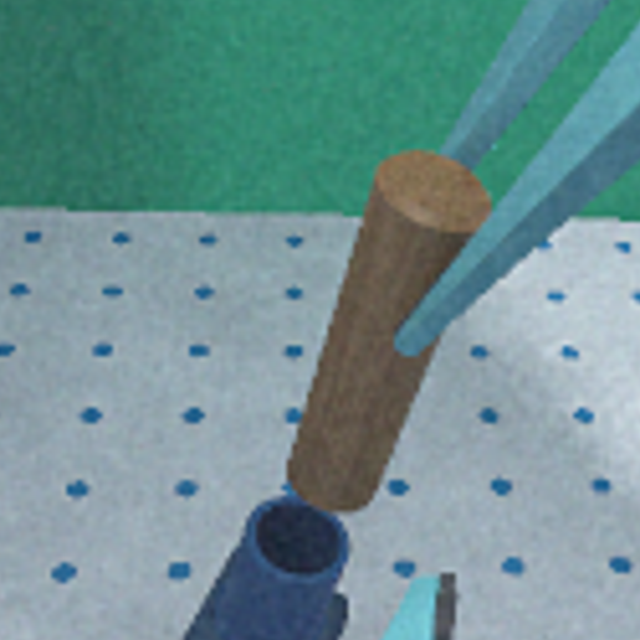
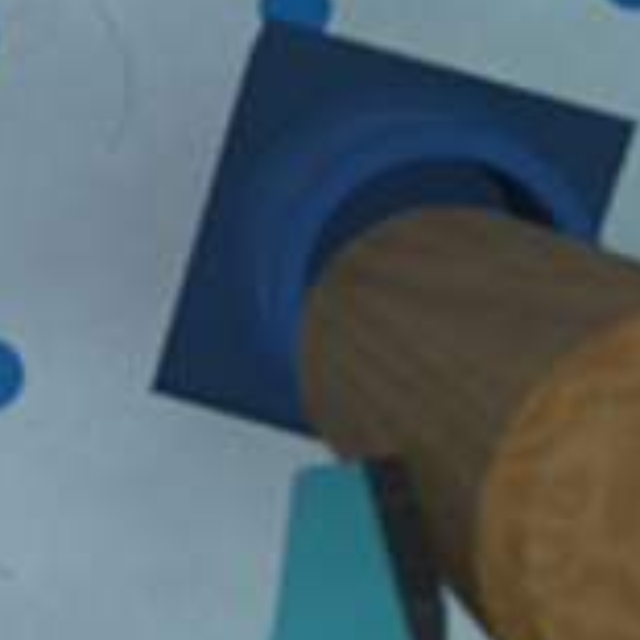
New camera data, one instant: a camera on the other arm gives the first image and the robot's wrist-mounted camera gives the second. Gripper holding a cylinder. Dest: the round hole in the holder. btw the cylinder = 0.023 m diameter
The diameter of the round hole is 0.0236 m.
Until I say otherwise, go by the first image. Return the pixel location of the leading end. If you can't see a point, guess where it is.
(330, 482)
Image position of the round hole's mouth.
(298, 538)
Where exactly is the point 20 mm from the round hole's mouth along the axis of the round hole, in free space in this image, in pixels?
(315, 493)
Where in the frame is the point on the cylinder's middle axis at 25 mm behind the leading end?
(355, 411)
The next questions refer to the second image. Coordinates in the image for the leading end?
(440, 351)
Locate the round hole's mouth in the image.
(438, 290)
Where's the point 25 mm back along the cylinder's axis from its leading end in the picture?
(497, 390)
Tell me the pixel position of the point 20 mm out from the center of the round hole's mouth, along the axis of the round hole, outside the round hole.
(464, 313)
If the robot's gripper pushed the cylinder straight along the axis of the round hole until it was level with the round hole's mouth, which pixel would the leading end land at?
(404, 313)
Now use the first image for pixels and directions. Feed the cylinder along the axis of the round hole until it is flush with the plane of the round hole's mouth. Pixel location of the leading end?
(304, 548)
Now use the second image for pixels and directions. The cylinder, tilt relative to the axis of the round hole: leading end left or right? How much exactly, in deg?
left, 3°
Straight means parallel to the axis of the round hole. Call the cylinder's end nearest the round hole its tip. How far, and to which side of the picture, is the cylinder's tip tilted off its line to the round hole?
3° to the left
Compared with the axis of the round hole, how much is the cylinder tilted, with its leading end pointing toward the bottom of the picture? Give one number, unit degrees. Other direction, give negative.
0
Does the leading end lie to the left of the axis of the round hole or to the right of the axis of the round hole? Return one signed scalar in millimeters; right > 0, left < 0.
-3
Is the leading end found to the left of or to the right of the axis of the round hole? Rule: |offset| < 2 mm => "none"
left
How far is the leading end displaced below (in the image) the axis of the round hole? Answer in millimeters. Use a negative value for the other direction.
2
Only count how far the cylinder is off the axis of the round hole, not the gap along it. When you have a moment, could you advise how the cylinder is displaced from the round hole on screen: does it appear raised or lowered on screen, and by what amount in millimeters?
Lowered, 2 mm
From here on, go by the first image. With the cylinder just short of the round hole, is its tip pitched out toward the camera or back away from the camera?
Out toward the camera
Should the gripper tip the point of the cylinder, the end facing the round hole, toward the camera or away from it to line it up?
Away from it
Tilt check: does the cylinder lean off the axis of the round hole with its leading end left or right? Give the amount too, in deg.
right, 1°
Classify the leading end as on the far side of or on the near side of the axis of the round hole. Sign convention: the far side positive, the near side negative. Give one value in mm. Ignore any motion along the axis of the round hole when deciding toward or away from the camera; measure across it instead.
-2
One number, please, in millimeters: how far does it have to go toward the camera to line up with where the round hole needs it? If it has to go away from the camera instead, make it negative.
-2 mm
